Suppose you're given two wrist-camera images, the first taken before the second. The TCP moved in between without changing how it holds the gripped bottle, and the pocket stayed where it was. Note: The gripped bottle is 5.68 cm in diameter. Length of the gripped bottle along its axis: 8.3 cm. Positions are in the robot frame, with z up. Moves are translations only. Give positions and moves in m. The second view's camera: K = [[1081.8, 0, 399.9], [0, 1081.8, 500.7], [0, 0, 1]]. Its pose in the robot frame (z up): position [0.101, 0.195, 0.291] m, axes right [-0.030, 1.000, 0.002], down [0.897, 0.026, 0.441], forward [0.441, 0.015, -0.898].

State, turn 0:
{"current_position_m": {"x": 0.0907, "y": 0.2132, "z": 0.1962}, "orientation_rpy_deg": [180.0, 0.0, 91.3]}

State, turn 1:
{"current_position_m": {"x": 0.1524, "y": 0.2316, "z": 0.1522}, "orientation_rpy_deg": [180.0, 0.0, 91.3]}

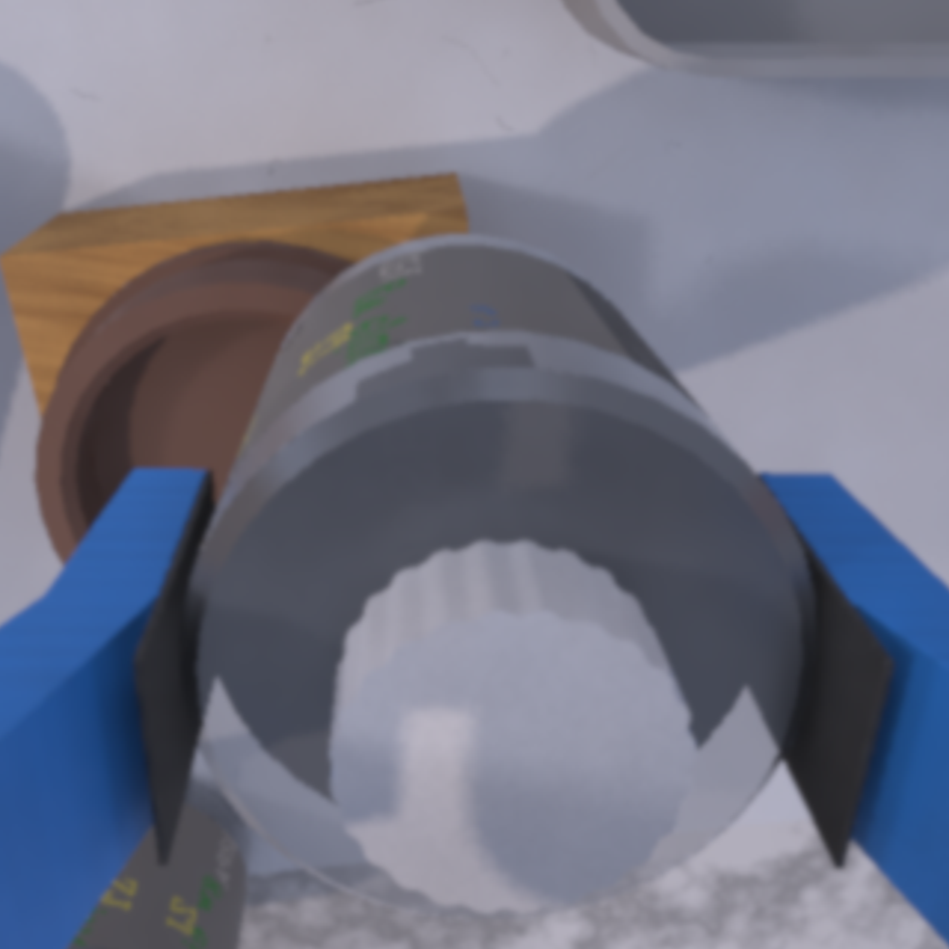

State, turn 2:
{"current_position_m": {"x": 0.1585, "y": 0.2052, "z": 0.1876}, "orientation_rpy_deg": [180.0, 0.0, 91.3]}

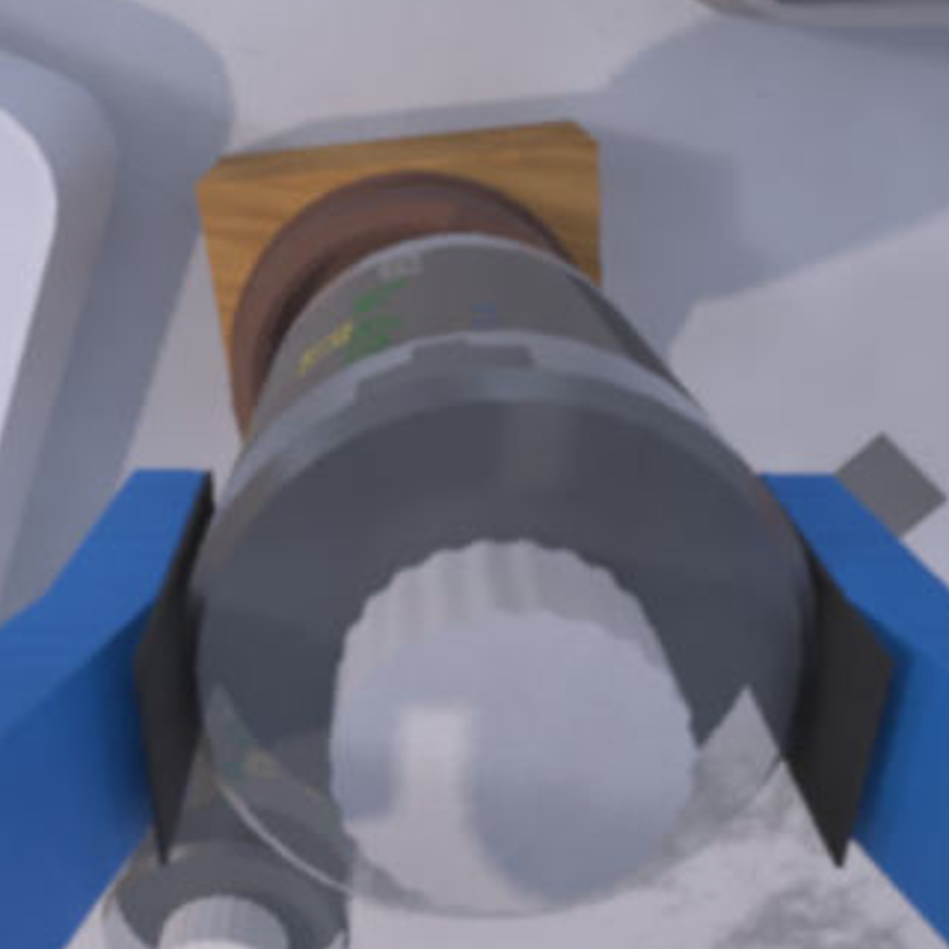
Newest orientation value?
[180.0, 0.0, 91.3]
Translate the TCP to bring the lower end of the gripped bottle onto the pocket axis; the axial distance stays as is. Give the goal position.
{"x": 0.1691, "y": 0.2000, "z": 0.1876}
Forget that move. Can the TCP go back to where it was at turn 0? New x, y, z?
{"x": 0.0907, "y": 0.2132, "z": 0.1962}
